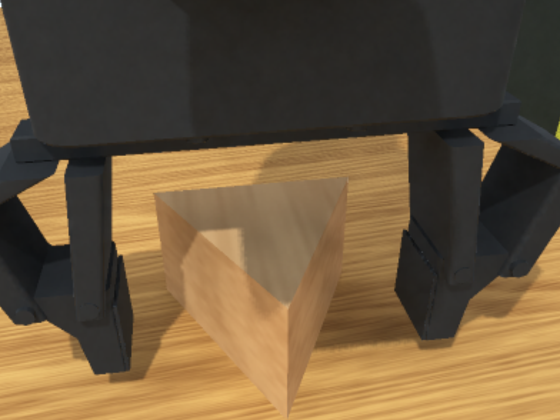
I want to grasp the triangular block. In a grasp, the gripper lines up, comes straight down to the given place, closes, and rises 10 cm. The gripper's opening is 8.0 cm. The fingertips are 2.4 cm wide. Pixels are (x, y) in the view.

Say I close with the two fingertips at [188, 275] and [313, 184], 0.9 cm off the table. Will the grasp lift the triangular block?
No
